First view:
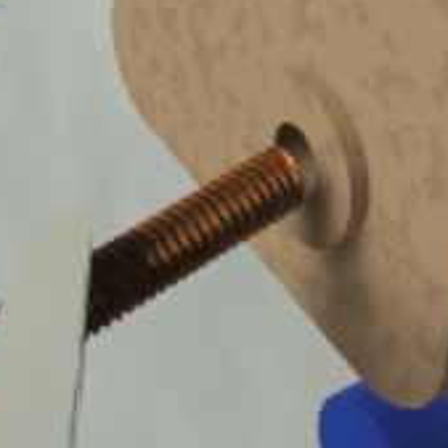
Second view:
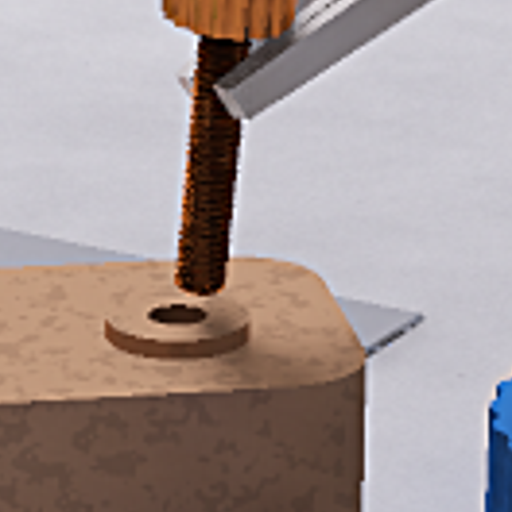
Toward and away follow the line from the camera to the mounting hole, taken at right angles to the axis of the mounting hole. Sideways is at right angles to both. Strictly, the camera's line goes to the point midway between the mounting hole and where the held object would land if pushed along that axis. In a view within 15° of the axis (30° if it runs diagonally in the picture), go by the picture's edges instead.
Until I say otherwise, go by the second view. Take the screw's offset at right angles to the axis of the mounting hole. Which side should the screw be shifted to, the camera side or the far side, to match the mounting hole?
The camera side, 1.7 mm.

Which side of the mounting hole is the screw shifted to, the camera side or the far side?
The far side, 1.7 mm.

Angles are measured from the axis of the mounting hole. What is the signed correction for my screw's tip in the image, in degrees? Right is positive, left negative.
5°

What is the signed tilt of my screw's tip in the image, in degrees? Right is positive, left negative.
-5°

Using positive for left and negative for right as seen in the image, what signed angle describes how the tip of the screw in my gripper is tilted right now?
5°

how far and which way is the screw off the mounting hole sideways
2.5 mm right

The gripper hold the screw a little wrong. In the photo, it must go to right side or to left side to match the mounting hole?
Left side

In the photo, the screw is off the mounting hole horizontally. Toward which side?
The right side

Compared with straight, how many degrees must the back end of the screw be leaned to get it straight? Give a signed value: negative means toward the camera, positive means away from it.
+8°

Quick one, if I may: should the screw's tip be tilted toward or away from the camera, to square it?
Toward
